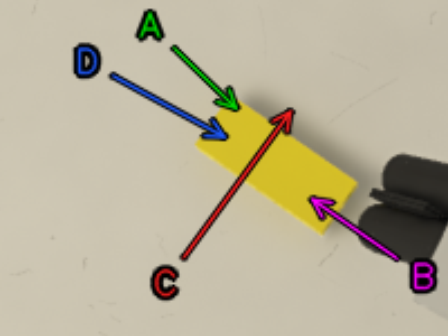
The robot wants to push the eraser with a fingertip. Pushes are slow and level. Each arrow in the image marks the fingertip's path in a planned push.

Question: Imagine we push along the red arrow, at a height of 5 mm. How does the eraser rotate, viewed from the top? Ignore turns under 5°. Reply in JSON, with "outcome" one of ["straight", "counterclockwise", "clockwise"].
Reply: {"outcome": "clockwise"}
